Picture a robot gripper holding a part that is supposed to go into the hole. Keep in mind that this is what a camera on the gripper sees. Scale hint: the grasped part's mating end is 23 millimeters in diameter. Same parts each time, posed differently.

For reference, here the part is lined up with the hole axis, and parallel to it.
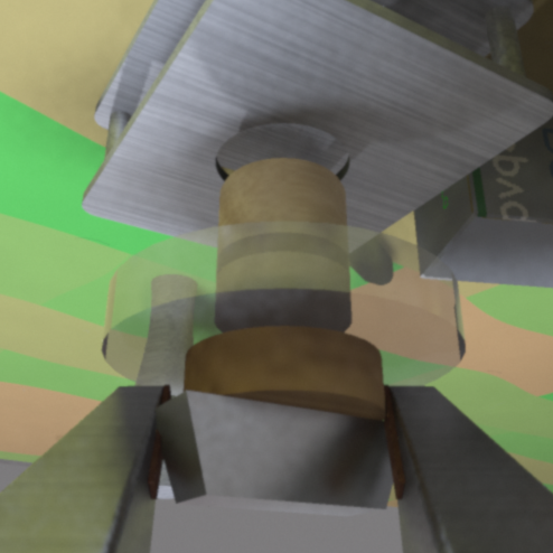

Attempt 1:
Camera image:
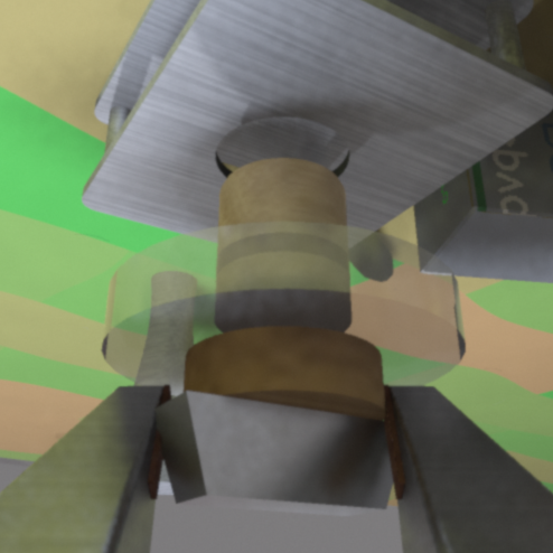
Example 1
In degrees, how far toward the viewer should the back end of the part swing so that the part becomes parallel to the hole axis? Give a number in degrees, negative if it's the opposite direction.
0
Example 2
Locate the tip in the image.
(282, 192)
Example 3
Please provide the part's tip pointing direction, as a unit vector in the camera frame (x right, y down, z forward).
[0.00, -0.90, 0.44]

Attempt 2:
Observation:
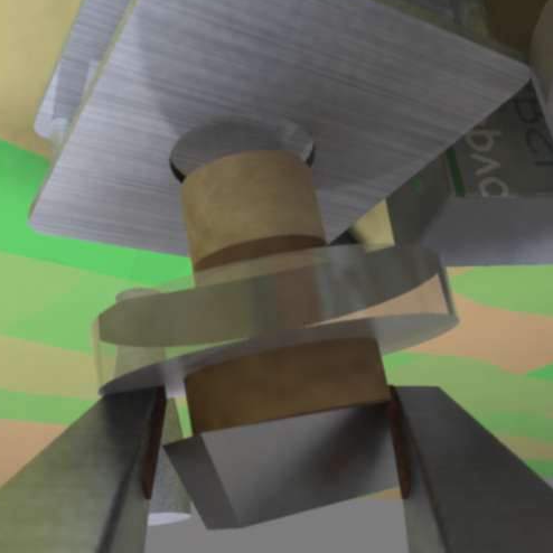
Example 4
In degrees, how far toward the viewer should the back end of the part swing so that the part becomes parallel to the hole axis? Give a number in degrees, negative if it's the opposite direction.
11
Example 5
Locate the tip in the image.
(244, 179)
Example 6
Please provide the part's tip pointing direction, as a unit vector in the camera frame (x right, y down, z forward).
[-0.19, -0.95, 0.26]

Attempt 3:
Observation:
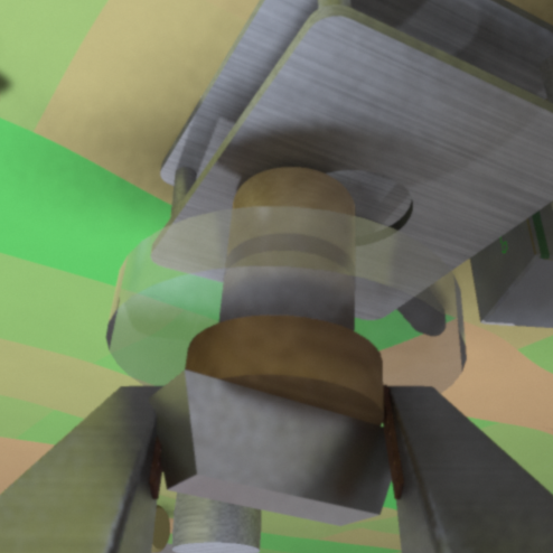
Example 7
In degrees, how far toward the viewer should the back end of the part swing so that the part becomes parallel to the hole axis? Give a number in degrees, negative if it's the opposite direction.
-1
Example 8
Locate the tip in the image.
(294, 205)
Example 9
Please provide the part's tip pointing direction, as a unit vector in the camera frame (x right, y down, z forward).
[0.06, -0.84, 0.54]

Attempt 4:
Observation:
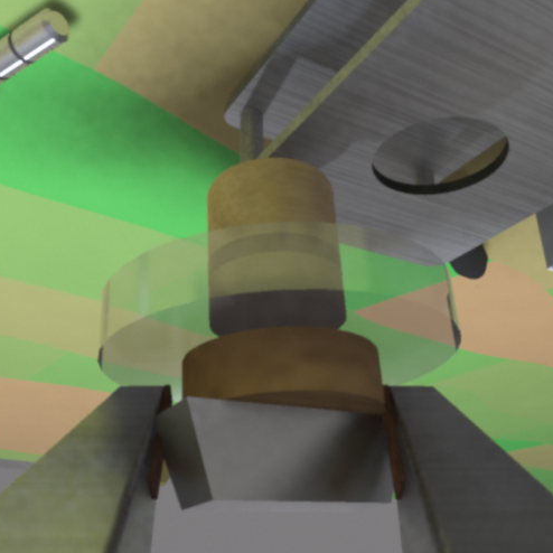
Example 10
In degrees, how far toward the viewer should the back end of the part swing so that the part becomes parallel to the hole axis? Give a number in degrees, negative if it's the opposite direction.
1
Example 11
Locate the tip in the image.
(269, 192)
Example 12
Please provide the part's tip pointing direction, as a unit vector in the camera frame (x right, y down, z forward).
[-0.06, -0.90, 0.43]

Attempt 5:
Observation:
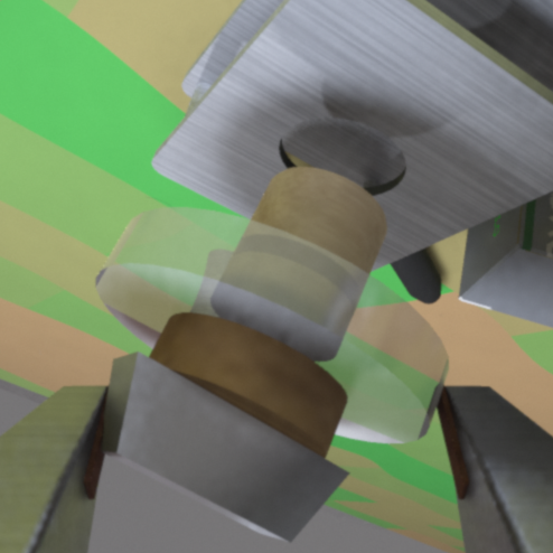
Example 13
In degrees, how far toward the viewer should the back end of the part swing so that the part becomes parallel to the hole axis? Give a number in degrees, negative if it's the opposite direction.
1
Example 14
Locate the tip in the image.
(328, 206)
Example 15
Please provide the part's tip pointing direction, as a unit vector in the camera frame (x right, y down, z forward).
[0.40, -0.83, 0.40]

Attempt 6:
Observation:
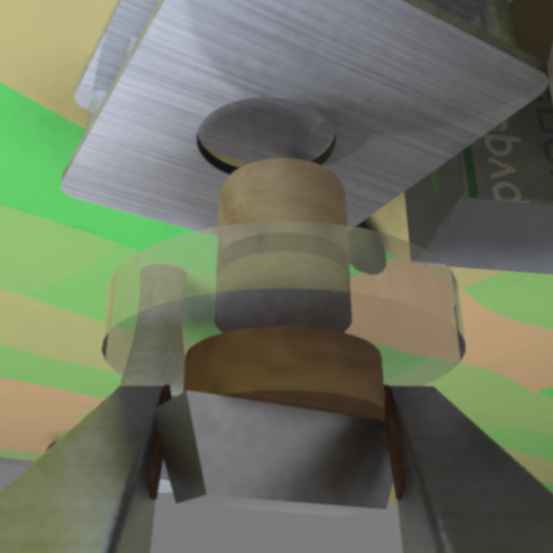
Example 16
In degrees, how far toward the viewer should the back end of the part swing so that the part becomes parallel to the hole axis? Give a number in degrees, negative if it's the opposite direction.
0
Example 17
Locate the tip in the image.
(282, 192)
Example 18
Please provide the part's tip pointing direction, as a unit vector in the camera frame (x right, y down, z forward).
[0.00, -0.90, 0.44]

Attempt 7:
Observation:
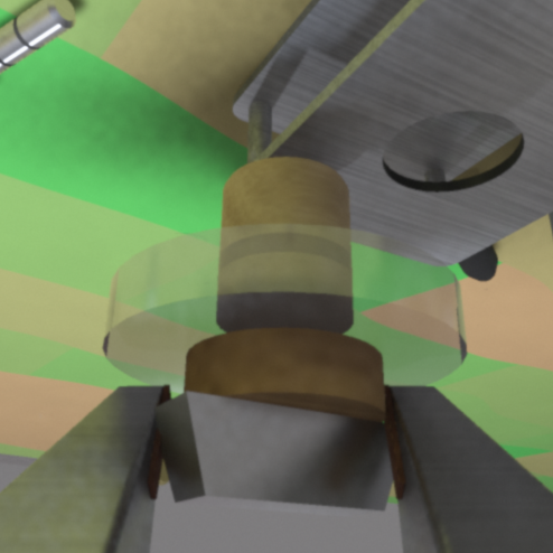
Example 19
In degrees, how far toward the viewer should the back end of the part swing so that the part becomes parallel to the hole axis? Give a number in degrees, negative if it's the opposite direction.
1
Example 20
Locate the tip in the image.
(286, 190)
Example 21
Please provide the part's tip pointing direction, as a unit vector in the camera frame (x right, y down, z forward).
[0.01, -0.91, 0.43]
